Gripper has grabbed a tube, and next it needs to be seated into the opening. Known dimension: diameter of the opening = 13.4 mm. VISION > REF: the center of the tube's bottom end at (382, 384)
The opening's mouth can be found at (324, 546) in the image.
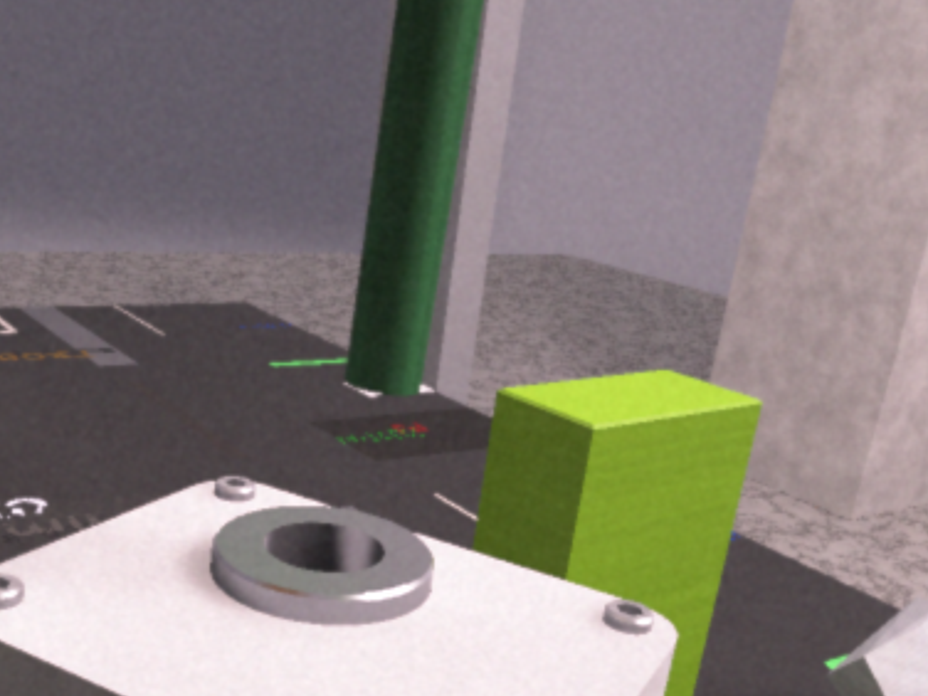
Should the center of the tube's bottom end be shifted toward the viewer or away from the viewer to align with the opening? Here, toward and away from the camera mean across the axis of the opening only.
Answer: away

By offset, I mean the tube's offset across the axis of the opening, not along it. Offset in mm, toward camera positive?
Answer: 5 mm

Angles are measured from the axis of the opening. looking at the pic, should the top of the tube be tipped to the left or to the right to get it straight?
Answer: left

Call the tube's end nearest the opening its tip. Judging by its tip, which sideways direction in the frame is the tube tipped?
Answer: Left

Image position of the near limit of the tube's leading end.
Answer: (381, 394)

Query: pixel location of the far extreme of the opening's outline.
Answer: (327, 523)

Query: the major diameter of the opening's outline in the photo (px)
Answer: 121

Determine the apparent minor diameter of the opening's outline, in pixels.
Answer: 49

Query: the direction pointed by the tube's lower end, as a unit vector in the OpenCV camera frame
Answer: [-0.14, 0.93, 0.33]

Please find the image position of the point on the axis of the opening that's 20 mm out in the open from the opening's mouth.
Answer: (342, 369)

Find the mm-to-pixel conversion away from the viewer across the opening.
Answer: 3.7

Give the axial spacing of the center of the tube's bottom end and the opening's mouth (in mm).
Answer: 20

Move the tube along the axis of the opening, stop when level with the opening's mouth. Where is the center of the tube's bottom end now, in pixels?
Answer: (360, 568)

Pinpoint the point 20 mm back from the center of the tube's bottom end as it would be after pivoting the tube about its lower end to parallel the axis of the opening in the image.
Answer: (406, 177)
